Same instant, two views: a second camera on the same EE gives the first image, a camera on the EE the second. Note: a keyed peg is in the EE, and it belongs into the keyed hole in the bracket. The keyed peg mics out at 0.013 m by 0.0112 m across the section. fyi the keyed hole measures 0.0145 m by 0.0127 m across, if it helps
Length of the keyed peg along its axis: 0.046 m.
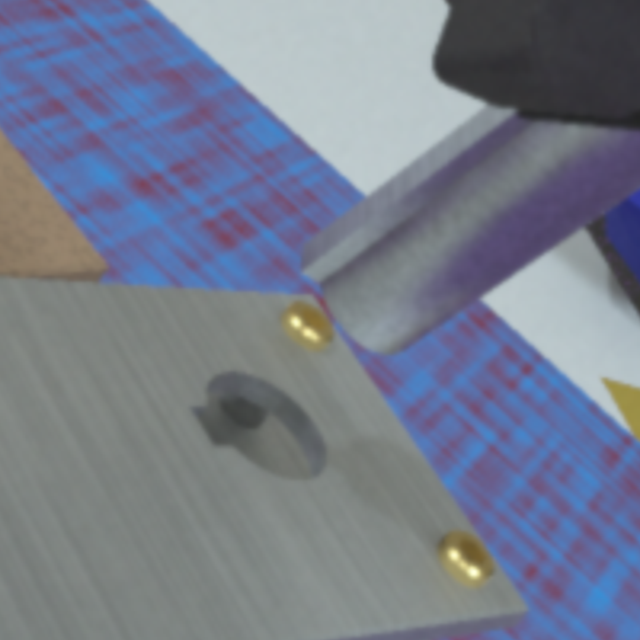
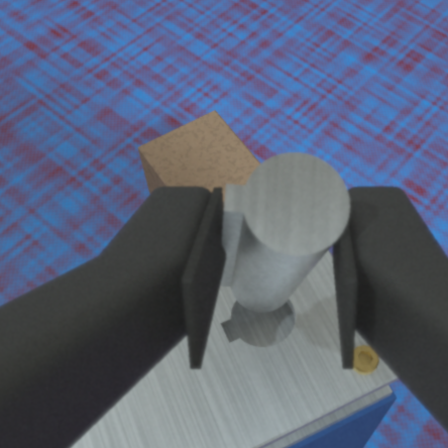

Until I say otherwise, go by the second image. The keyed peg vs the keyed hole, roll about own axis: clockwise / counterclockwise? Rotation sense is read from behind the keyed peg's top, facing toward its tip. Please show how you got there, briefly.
Across its tip, its midline runs from [224, 278] to [299, 282]
Matched to the keyed hole, that would run from [227, 295] to [295, 265]
So it's rolled about 27° clockwise
So: Clockwise
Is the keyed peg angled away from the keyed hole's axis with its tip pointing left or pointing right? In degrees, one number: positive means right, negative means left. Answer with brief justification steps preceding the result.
Tip at [262, 280]
30 mm back along its center line: [280, 239]
If it were straight, that would be at [263, 179]
The difference has a component of 17.5 px right
At about 7.68 px/mm, that's 17.5 / 7.68 = 2.3 mm
Its top leans asin(2.3 / 30) = 4° that way, so its tip points left
So: -4
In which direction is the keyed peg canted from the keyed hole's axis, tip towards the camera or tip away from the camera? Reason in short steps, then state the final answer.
Tip at [262, 280]
30 mm back along its center line: [280, 239]
If it were straight, that would be at [263, 179]
The difference has a component of 54.0 px towards the camera
At about 6.43 px/mm, that's 54.0 / 6.43 = 8.4 mm
Its top leans asin(8.4 / 30) = 16° that way, so its tip points away from the camera
So: Away
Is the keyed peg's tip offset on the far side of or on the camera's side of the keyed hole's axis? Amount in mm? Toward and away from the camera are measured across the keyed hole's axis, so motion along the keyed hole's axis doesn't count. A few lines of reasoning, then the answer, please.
The second image: tip at [262, 280], keyed hole at [263, 316]
The first image: tip at [368, 295], keyed hole at [267, 425]
Let g be the gap along the axis, d the offset away from the second image's camera, and s the offset to the right in the second image
s ≈ -0.3 mm
In the second image it looks 6.2 mm out along the axis: 0.39 g + 0.92 d = 6.2
In the first image it looks 13.7 mm out along the axis: 0.86 g + 0.43 d + 0.27 s = 13.7
Solving: g = 16.1 mm, d = -0.1 mm
So: Camera's side, 0.1 mm
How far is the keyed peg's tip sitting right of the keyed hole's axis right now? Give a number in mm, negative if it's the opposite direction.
-0.3
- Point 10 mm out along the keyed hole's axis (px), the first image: [330, 345]
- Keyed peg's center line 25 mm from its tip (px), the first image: [576, 145]
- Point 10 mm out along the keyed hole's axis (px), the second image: [263, 294]
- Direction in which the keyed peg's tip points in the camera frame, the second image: [-0.14, 0.27, 0.95]
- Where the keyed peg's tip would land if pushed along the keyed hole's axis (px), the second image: [261, 317]
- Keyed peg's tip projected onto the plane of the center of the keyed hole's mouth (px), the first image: [264, 425]
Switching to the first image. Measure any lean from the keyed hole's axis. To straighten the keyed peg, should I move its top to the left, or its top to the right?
Top to the left
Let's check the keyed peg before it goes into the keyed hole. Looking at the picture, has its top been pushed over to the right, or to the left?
Right
